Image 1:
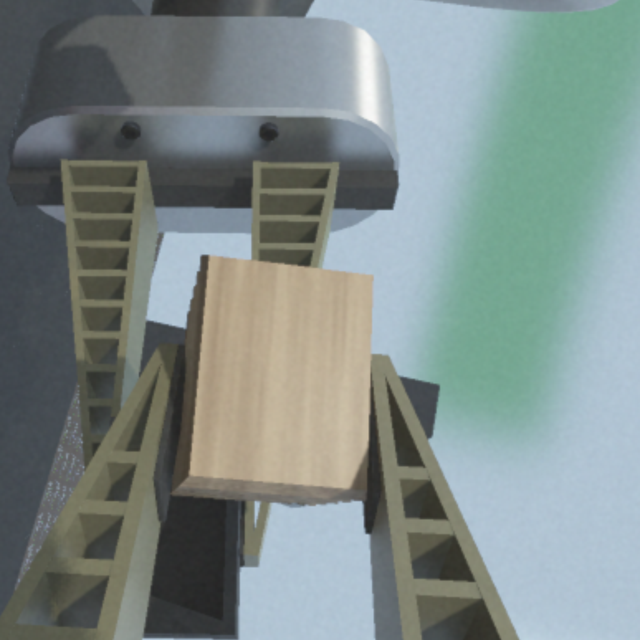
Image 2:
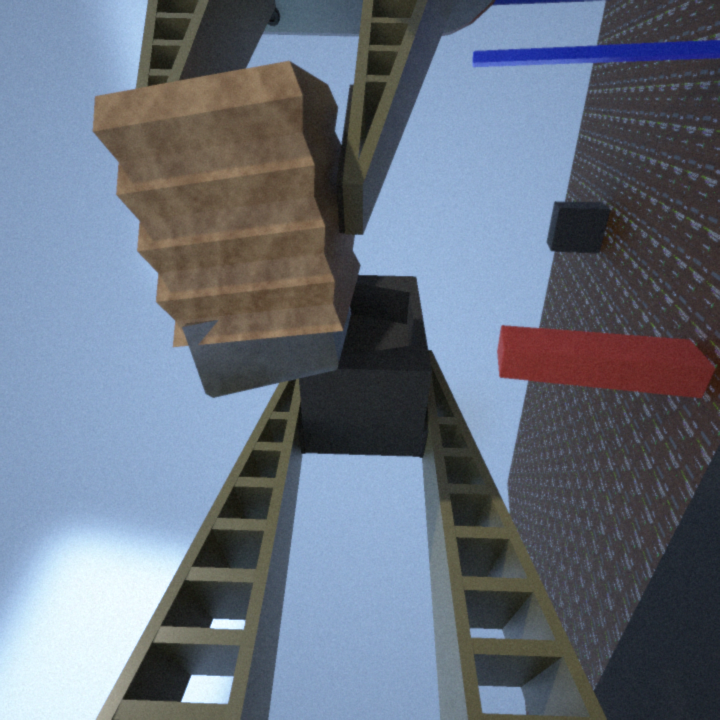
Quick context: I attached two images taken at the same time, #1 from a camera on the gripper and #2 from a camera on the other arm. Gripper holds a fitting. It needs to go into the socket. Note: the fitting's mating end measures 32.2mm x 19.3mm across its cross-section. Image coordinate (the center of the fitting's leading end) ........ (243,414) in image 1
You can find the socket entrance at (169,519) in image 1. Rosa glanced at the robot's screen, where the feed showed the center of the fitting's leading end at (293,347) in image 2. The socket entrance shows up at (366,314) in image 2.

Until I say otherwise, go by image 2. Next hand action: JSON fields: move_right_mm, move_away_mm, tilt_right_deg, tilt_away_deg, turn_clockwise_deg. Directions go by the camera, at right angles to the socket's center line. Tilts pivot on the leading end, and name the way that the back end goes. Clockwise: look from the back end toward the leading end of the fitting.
{"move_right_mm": 14.4, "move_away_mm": 17.3, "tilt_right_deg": 8, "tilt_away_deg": -11, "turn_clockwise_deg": -2}
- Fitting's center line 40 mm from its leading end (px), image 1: (286,370)
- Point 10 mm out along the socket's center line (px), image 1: (162,507)
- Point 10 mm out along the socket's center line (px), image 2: (367,273)
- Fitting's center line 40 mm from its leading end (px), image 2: (233,89)
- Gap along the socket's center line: 4 mm
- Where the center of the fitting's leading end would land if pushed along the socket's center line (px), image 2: (295,365)
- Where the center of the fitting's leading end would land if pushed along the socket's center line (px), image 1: (243,421)
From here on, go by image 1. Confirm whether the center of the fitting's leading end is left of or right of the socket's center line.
Right
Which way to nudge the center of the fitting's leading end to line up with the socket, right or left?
Left
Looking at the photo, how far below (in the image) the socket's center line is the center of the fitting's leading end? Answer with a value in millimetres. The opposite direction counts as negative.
-18
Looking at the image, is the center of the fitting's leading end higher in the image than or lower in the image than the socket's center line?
Higher
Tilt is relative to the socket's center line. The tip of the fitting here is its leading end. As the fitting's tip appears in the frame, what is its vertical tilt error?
Tip tilted up
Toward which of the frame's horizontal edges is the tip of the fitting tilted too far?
Toward the top edge
